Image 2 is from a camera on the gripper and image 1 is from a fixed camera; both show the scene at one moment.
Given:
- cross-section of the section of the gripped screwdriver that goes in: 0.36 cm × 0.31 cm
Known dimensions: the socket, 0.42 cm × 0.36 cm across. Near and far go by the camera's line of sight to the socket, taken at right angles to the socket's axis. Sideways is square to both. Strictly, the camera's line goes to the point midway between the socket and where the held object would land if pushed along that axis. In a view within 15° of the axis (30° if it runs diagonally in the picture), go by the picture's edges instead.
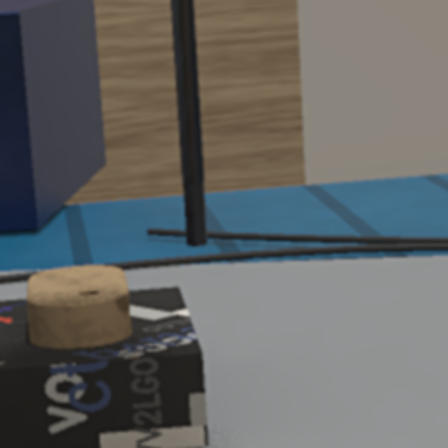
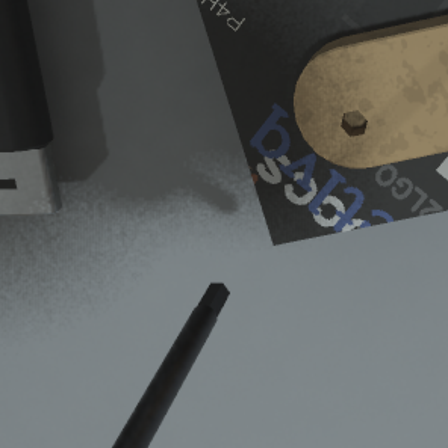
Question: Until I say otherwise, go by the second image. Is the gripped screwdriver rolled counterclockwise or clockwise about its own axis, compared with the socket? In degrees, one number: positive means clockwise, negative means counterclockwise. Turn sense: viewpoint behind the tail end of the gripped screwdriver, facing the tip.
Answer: 12
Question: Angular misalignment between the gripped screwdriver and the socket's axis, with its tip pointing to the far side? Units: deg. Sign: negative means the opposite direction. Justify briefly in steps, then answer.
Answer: Tip at (218, 292)
50 mm back along its center line: (136, 437)
If it were straight, that would be at (136, 437)
The difference has a component of 0.0 px to the far side
At about 7.17 px/mm, that's 0.0 / 7.17 = 0.0 mm
Its tail end leans asin(0.0 / 50) = 0° that way
Answer: 0
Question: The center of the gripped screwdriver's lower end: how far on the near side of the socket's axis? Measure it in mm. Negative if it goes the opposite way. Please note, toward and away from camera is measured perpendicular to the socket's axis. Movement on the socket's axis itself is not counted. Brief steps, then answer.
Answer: The second image: tip at (218, 292), socket at (354, 123)
The first image: tip at (197, 245), socket at (89, 292)
Let g be the gap along the axis, d the offset away from the second image's camera, and s the offset to the right in the second image
s ≈ -5.9 mm
In the second image it looks 31.3 mm out along the axis: 0.28 g + 0.96 d + 0.04 s = 31.3
In the first image it looks 6.2 mm out along the axis: 0.98 g - 0.13 d + 0.14 s = 6.2
Solving: g = 11.1 mm, d = 29.6 mm
Answer: -29.6
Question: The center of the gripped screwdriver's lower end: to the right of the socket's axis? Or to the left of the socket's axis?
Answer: left
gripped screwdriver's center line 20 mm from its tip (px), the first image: (189, 117)
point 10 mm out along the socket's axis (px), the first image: (84, 235)
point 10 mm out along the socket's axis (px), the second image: (345, 141)
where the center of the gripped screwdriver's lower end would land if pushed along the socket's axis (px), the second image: (232, 267)
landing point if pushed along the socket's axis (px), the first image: (201, 314)
